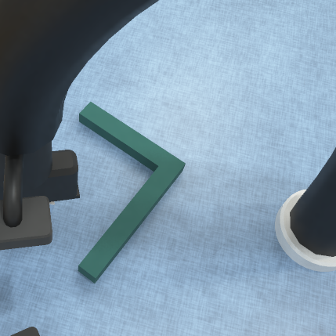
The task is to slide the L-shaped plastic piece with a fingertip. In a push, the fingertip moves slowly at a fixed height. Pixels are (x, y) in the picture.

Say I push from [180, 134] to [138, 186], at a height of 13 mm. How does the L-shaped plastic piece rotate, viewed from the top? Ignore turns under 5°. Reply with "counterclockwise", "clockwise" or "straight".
clockwise
